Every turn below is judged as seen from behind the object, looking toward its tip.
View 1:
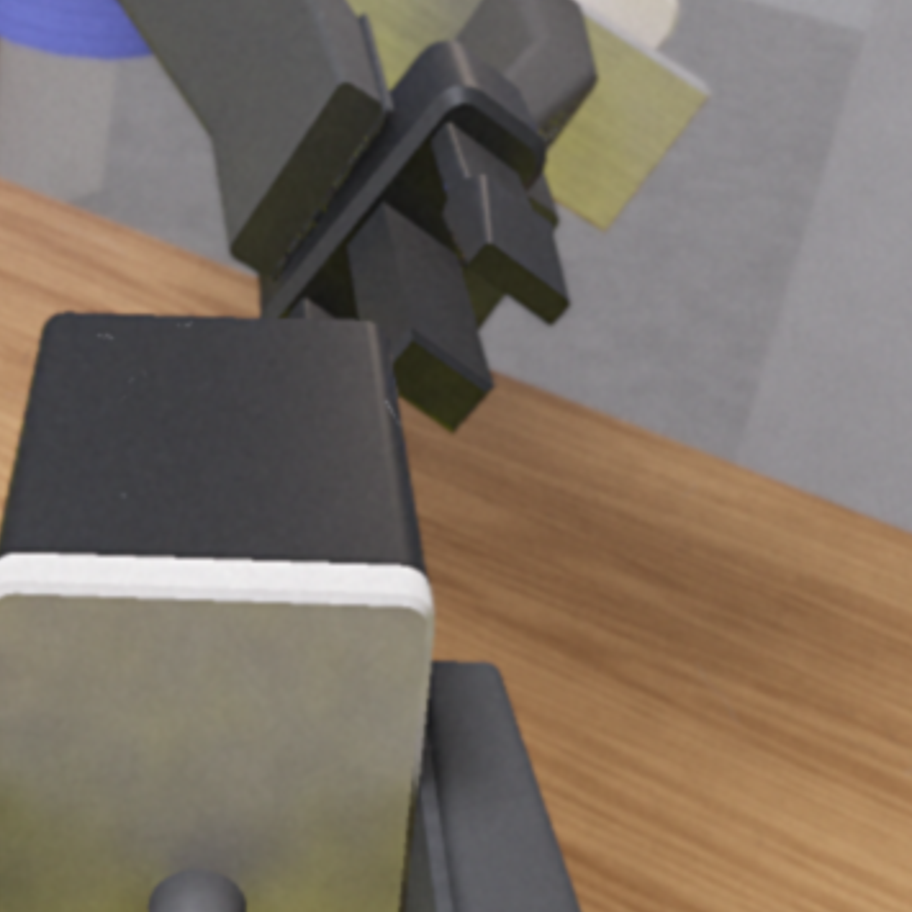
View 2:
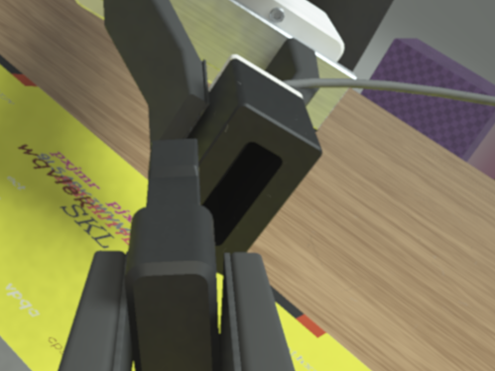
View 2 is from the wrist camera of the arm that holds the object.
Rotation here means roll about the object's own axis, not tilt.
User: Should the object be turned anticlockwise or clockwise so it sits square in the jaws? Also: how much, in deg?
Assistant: 4.2° clockwise
